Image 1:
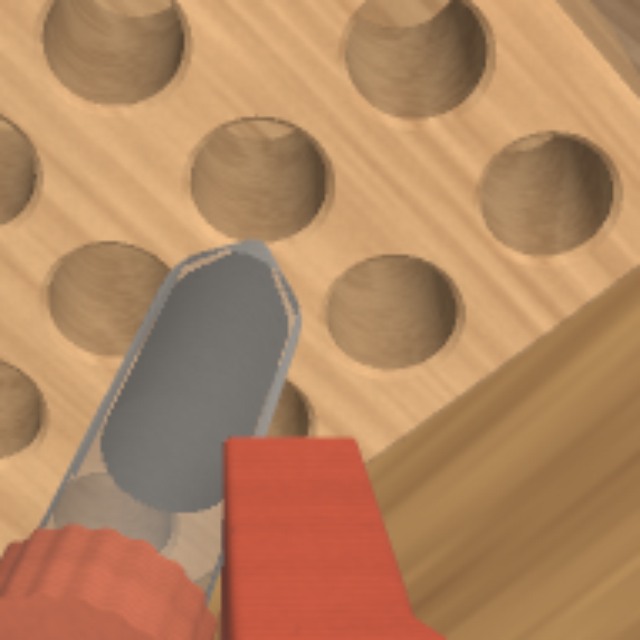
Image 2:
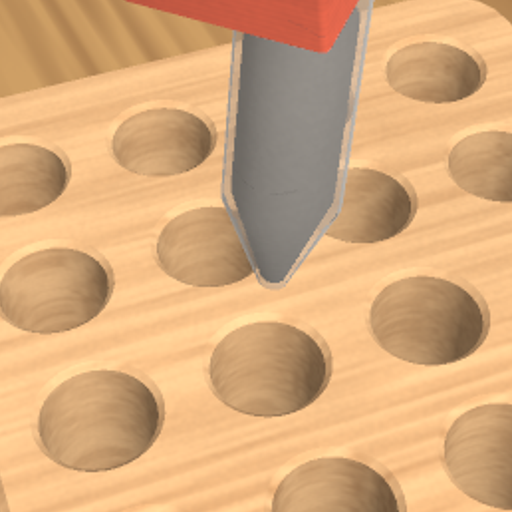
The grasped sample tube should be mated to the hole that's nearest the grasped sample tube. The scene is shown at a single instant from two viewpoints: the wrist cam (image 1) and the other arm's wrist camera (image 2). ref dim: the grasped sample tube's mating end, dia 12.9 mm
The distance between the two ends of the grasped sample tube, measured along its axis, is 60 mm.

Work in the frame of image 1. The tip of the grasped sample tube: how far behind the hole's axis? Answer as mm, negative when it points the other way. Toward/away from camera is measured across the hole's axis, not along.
-0.5
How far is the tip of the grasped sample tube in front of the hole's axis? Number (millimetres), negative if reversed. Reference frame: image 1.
0.5
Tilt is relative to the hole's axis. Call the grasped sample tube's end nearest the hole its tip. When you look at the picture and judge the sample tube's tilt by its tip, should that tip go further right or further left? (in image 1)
The tip should go further left.
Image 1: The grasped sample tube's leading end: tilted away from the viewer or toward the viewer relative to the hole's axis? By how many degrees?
away, 1 degree
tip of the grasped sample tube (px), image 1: (254, 254)
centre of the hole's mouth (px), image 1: (258, 186)
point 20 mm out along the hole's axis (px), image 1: (255, 285)
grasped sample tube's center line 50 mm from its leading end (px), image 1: (111, 594)
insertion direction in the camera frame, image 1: [0.05, -0.49, 0.87]
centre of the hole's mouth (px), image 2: (267, 362)
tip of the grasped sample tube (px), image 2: (272, 280)
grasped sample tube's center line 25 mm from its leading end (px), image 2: (294, 86)
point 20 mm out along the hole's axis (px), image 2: (267, 250)
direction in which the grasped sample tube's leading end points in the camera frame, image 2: [-0.08, 0.76, 0.64]
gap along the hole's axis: 15.1 mm
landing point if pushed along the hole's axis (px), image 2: (271, 362)
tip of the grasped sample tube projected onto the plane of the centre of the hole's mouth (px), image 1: (256, 182)
